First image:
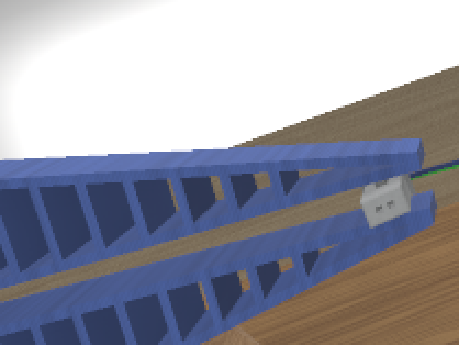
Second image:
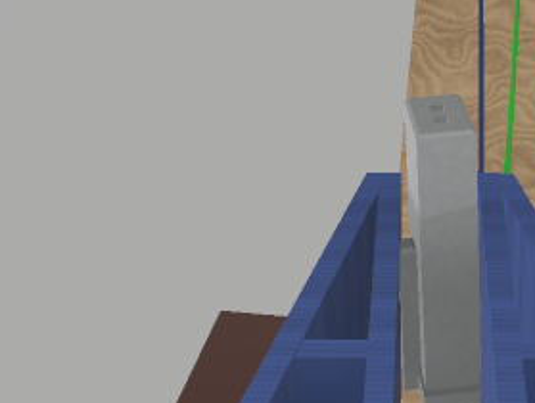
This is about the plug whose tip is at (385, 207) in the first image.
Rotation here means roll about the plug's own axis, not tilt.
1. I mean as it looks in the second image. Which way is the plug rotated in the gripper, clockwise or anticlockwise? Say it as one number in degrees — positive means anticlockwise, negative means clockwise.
8
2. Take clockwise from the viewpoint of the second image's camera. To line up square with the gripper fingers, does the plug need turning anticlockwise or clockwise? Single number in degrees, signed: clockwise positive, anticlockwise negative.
8
